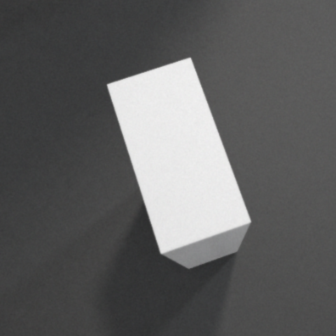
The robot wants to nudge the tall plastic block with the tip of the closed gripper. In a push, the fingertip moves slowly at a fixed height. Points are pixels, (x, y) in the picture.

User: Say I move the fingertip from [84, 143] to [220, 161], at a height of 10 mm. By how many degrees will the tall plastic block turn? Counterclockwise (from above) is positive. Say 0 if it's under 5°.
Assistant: -45
